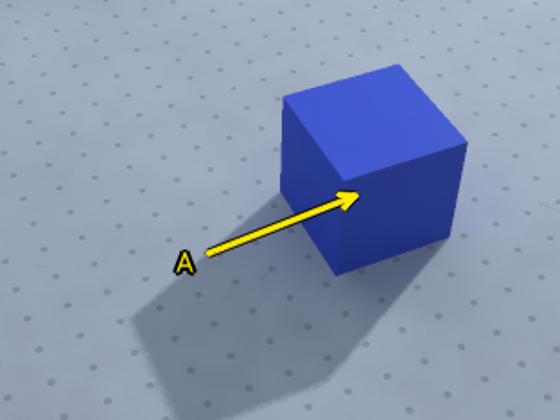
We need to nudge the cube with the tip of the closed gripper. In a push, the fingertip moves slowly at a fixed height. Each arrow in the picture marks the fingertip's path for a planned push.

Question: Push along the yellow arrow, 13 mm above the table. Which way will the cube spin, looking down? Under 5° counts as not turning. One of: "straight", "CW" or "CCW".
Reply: straight
